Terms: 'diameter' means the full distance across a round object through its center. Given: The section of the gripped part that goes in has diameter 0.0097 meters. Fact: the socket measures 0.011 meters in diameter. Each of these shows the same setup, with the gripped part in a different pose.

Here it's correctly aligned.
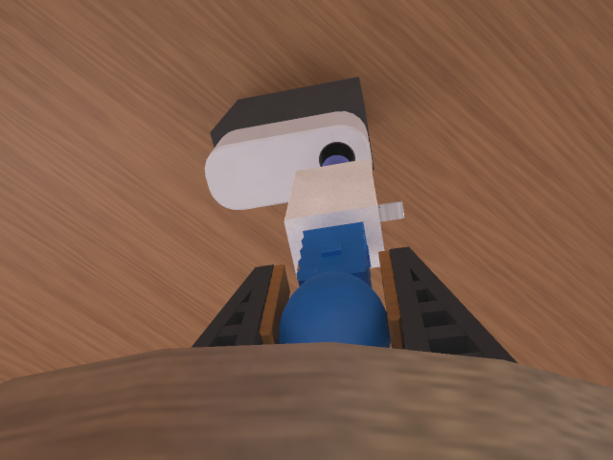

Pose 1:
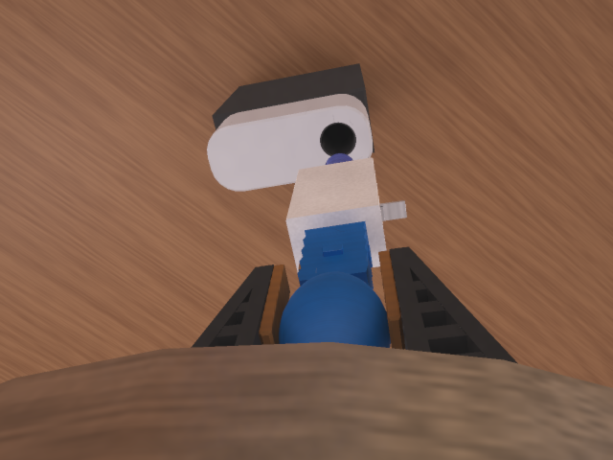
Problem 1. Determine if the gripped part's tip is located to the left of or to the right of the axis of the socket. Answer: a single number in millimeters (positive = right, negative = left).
+0.7
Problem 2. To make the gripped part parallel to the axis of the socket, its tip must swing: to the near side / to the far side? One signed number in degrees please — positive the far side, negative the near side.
+0.4
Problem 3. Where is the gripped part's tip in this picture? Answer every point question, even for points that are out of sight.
(340, 167)

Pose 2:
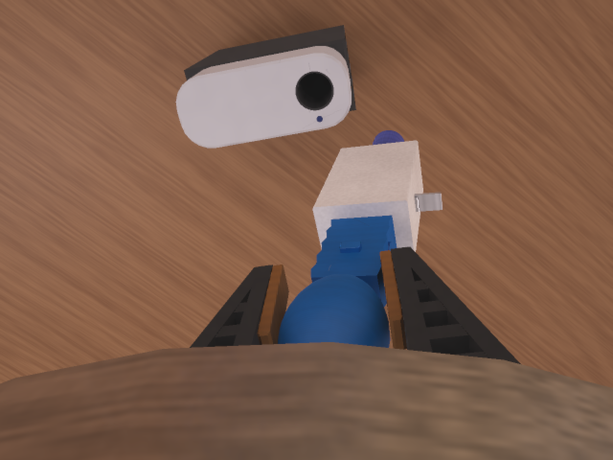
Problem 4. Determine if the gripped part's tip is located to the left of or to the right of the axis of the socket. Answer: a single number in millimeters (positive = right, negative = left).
+23.2
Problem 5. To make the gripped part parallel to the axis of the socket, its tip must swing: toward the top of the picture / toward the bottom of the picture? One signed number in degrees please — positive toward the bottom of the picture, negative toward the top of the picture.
+6.5
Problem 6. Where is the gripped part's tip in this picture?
(389, 144)

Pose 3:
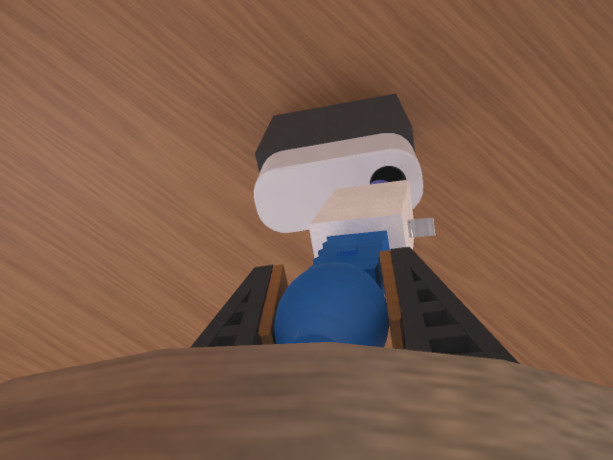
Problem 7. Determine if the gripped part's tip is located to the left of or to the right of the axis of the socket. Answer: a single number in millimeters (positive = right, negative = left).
-3.1
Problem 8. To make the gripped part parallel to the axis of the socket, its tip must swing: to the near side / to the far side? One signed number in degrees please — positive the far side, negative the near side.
-8.6
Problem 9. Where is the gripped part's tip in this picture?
(380, 194)

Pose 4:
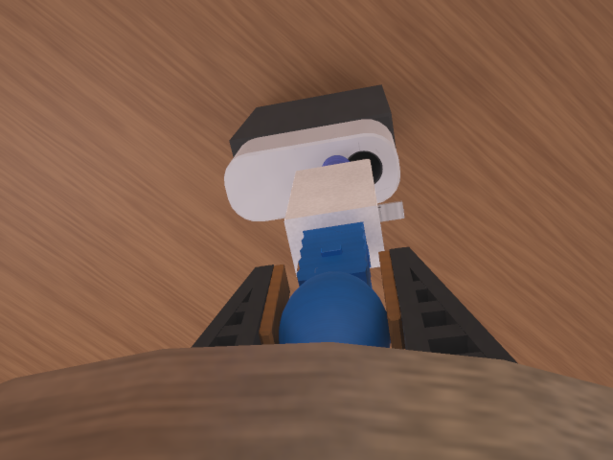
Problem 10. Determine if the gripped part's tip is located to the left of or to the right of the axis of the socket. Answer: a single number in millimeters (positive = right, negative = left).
-8.3
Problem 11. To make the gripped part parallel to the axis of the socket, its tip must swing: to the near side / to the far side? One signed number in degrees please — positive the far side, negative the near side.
+1.2
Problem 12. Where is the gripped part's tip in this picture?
(337, 169)

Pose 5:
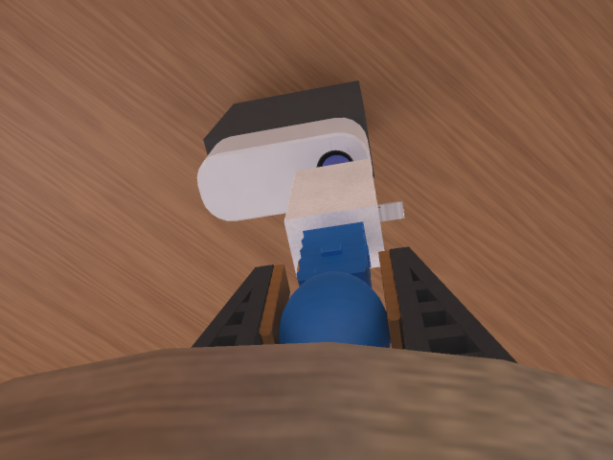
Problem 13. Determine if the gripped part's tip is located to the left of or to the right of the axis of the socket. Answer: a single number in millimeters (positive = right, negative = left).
+0.4
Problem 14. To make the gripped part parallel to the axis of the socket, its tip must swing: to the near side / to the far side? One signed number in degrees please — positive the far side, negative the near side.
0.0
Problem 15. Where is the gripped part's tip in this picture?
(337, 169)

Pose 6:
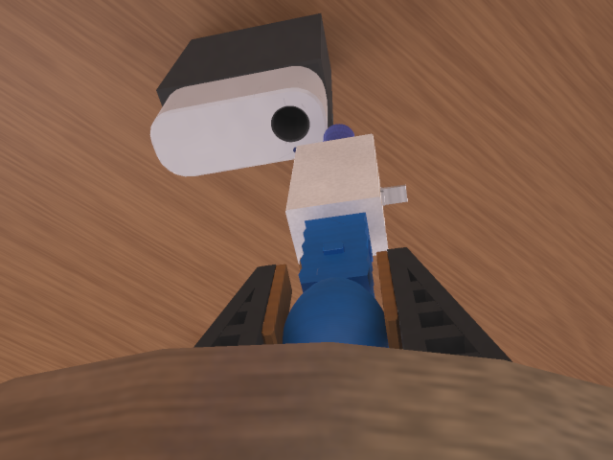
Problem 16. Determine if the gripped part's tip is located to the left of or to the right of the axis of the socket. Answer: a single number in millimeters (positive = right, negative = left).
+15.1
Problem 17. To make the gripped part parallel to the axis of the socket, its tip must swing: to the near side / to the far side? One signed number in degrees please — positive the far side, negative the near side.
-1.8
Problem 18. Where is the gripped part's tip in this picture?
(339, 138)

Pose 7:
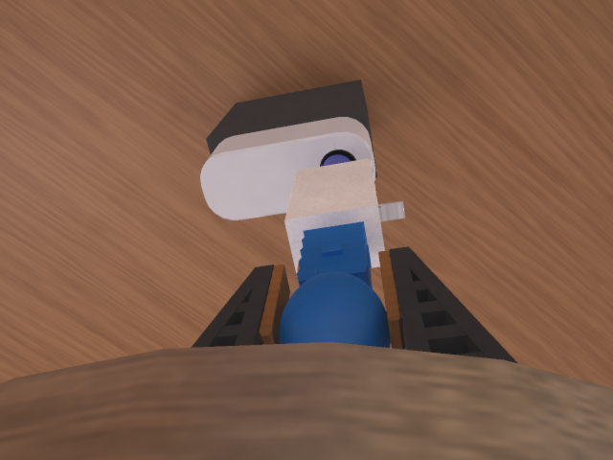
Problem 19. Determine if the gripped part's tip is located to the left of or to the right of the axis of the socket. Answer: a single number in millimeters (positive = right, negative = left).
-0.4
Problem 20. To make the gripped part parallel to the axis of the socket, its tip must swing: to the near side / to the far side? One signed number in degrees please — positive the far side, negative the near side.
0.0
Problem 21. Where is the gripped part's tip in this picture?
(337, 169)
